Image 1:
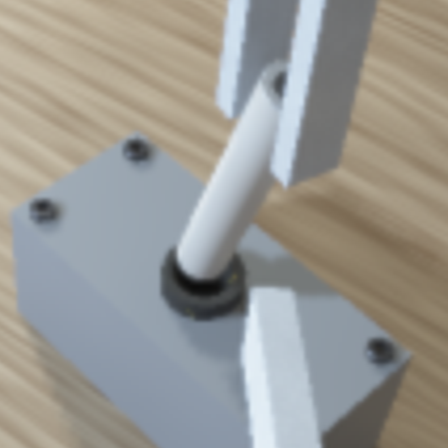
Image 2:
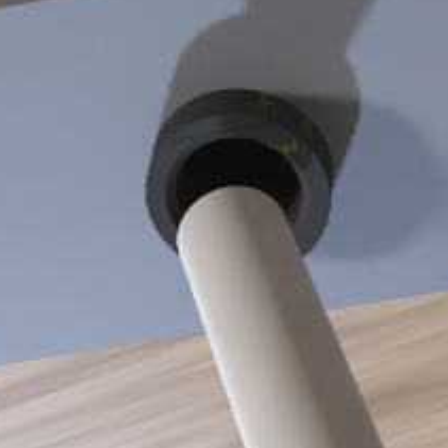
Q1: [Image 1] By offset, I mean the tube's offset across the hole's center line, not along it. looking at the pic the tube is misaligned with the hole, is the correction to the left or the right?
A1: to the right
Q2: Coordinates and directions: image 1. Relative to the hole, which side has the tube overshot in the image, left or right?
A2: Left
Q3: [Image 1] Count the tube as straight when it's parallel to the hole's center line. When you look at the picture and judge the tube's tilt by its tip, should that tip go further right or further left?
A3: The tip should go further right.
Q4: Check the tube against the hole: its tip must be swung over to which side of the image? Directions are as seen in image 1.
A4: Right
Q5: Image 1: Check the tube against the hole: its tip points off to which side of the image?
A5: Left
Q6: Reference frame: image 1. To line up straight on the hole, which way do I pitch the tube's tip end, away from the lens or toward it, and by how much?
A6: Toward the lens, 13°
